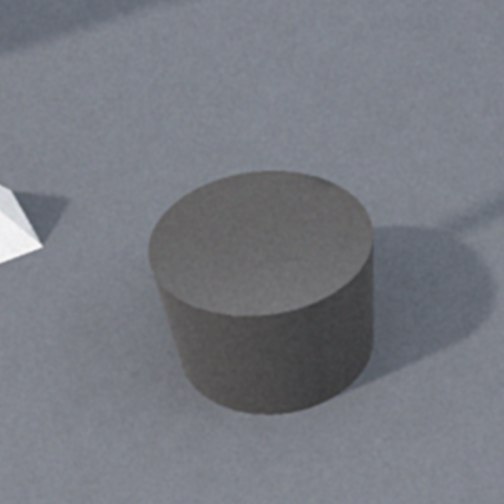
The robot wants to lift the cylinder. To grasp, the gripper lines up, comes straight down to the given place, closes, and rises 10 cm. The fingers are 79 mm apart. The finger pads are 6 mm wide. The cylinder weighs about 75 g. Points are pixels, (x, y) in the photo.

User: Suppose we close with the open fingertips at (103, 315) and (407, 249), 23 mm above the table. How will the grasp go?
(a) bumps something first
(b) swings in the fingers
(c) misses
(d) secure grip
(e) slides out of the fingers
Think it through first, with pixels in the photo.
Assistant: Way in: clear.
The fingers overlap it by 13 mm from their tips.
Width at the pads: 53 mm
Once gripped, the pads press on it head-on.
Weight: about 75 g
Center of mass: (269, 290), 1 mm horizontally from the middle of where it's gripped
The pads can hold that.
Answer: d
